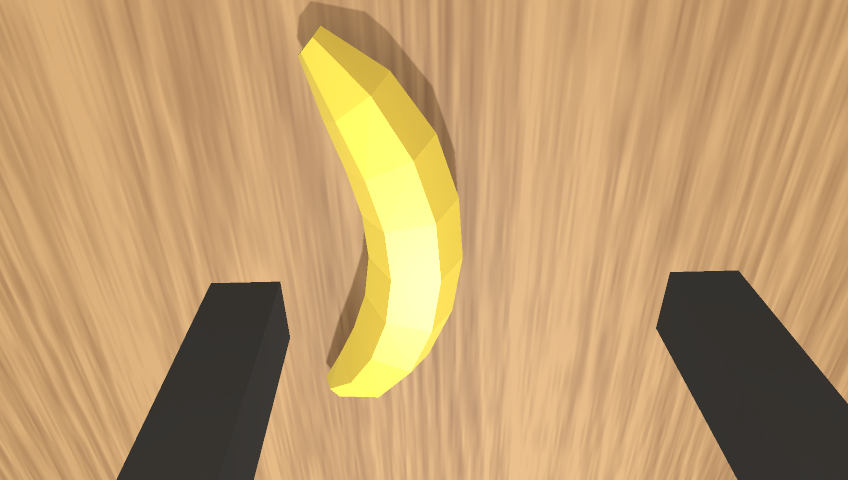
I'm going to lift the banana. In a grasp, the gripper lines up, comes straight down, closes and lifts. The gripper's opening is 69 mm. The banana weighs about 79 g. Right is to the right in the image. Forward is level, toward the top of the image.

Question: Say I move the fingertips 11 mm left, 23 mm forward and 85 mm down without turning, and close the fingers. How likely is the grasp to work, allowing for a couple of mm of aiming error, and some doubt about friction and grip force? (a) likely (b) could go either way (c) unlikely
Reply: c
